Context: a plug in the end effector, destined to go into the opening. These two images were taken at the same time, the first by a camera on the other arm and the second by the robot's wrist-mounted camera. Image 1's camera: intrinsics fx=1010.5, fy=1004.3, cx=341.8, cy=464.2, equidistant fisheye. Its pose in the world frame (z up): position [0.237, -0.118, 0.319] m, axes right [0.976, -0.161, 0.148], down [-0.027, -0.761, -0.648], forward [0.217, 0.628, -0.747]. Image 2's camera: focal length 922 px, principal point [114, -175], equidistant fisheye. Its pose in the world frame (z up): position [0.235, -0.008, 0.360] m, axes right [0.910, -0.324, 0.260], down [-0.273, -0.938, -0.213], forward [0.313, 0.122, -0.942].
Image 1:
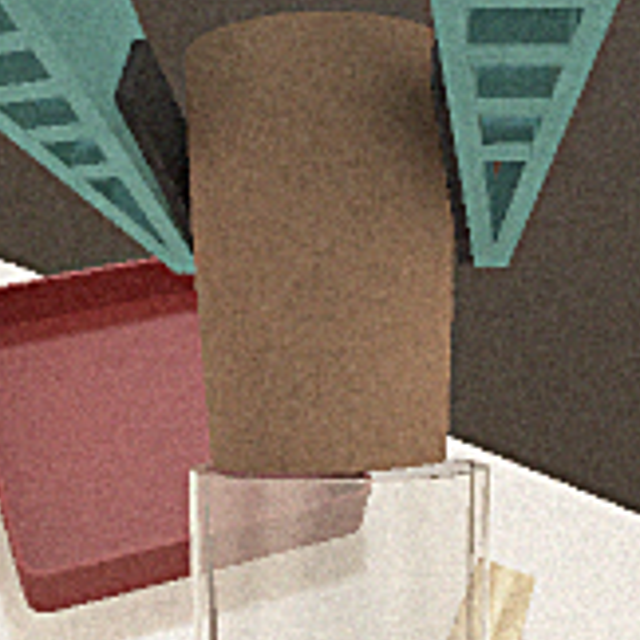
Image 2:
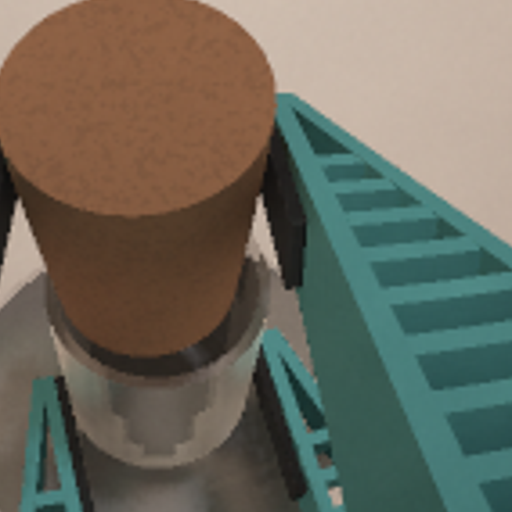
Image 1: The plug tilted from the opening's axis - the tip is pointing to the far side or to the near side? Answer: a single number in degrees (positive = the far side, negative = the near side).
0
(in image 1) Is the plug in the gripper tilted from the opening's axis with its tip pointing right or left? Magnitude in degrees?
right, 1°
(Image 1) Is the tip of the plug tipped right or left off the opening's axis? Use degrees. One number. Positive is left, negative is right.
-1
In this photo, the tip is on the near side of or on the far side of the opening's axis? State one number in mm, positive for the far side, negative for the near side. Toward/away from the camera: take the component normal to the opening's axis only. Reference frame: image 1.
1.7
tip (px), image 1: [329, 460]
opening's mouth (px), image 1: [339, 465]
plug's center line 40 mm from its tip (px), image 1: [319, 79]
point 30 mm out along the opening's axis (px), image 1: [337, 172]
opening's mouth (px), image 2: [157, 286]
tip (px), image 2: [146, 276]
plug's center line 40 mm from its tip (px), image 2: [135, 108]
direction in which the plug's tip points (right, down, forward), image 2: [0.06, 0.80, 0.59]
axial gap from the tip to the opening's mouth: 0.4 mm
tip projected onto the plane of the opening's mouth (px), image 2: [146, 277]
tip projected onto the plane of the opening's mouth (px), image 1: [329, 464]
